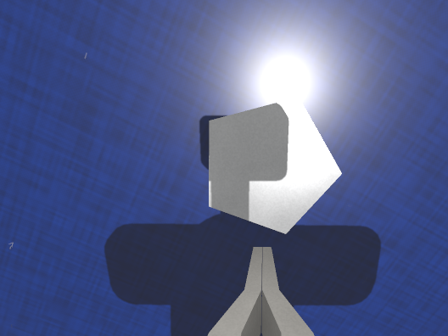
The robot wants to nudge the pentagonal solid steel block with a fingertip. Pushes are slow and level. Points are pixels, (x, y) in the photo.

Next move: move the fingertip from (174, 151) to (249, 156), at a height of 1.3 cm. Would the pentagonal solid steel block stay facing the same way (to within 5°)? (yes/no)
yes
